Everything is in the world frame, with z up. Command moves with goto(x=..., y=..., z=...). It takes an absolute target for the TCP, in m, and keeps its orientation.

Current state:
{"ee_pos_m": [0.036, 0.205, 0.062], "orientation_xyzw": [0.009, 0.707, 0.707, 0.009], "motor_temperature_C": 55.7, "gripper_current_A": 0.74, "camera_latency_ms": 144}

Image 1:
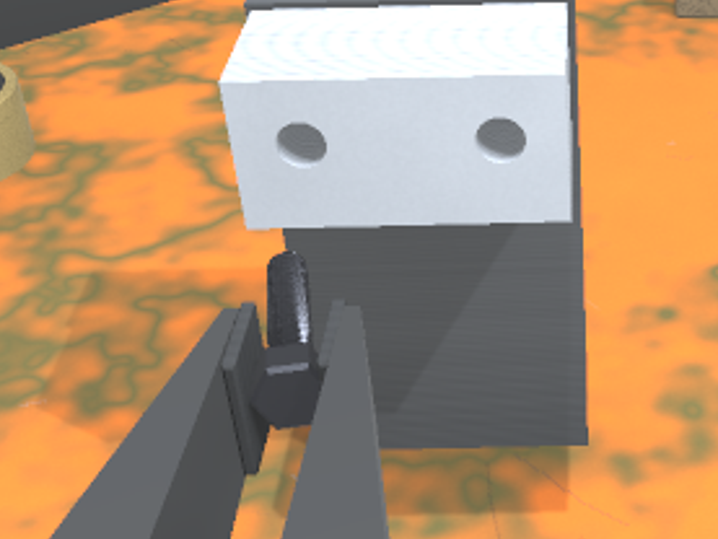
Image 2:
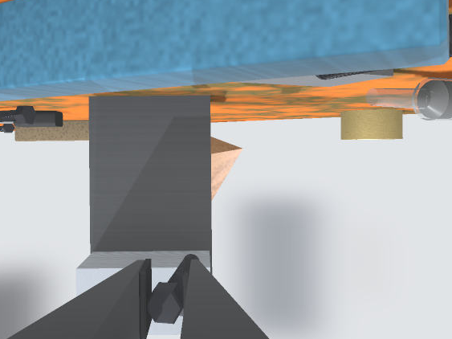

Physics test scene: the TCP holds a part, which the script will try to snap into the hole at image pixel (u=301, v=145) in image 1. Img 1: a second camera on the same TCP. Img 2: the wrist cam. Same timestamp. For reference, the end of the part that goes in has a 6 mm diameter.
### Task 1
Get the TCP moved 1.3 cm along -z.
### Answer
goto(x=0.036, y=0.205, z=0.049)
